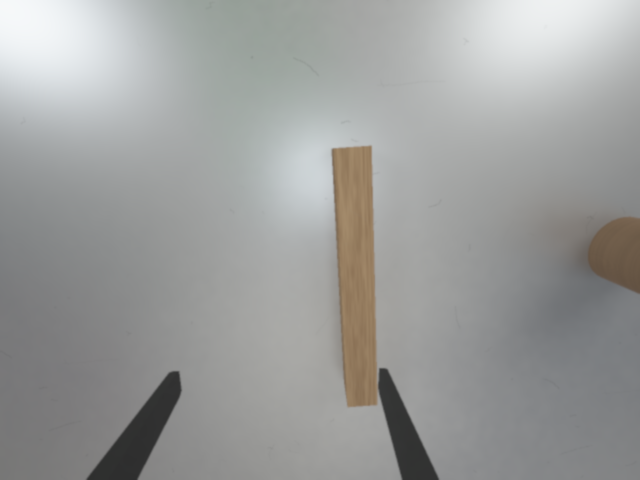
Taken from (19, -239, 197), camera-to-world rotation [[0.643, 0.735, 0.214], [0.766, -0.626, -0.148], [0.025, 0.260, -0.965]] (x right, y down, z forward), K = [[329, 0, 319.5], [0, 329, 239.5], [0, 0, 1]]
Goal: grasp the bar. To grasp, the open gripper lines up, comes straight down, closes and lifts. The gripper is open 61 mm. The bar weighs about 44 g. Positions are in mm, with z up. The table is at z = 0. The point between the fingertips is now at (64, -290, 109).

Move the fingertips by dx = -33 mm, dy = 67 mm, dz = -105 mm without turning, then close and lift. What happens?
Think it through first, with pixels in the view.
Open fingertips: (292, 151) and (400, 152)
Their height above the table: 5 mm
Way in: clear.
The fingers overlap it by 20 mm from their tips.
Width at the pads: 19 mm
Once gripped, the pads press on it head-on.
Weight: about 44 g
Center of mass: (355, 282), 77 mm horizontally from the middle of where it's gripped
The pads can hold that.
Answer: It's held firmly, and lifts cleanly.

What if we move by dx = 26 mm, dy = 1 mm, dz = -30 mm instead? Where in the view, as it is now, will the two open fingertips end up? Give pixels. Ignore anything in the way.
(255, 370) and (402, 368)

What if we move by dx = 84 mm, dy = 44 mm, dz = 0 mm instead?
(452, 466) and (626, 462)

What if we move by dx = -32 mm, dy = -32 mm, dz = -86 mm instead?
(157, 270) and (268, 270)

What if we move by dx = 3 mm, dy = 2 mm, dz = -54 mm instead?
(232, 304) and (363, 303)

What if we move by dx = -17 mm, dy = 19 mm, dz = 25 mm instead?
(140, 359) and (425, 355)

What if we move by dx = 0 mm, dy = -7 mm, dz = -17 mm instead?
(185, 359) and (353, 356)
